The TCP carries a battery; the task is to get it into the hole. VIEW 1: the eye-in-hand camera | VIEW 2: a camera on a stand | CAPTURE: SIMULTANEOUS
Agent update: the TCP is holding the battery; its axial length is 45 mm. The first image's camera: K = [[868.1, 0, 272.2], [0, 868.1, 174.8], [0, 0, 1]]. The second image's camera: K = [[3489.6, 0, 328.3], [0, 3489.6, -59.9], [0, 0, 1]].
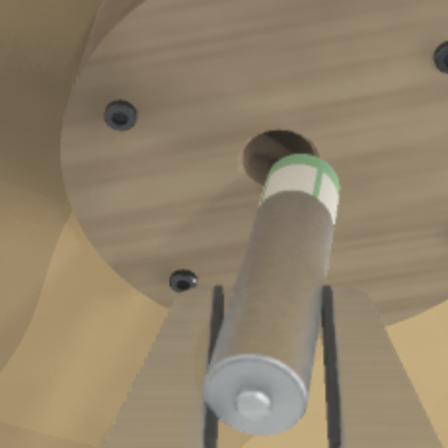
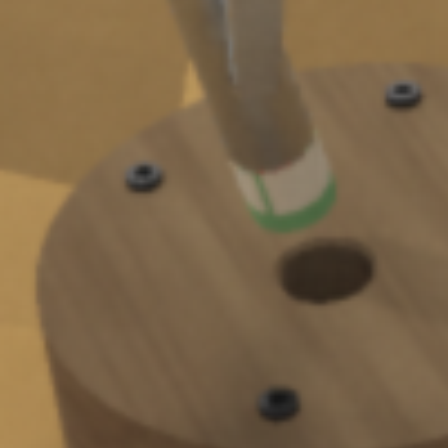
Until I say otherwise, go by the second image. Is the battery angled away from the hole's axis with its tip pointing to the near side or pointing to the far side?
Far side
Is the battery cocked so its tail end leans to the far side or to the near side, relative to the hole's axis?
Near side
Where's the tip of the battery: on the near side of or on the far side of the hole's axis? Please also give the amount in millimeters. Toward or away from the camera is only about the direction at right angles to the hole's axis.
Far side, 3.3 mm
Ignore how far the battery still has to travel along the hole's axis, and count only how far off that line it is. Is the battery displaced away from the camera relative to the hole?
Yes
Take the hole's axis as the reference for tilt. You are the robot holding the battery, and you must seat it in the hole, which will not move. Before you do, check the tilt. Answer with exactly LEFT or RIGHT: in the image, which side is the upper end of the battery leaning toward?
LEFT
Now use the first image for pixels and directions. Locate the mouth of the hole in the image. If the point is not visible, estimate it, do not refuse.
(278, 162)
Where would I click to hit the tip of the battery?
(303, 185)
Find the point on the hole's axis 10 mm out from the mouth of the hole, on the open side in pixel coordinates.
(279, 204)
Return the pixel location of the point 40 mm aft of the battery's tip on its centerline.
(260, 371)
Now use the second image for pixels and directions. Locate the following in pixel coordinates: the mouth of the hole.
(325, 269)
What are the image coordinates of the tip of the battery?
(294, 200)
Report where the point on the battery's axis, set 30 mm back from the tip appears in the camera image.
(226, 24)
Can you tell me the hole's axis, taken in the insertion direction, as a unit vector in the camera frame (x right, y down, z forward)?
[0.11, 0.83, 0.54]
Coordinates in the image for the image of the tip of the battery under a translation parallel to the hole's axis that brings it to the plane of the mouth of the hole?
(302, 255)
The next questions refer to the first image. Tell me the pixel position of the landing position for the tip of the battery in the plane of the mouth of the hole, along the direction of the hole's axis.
(301, 150)
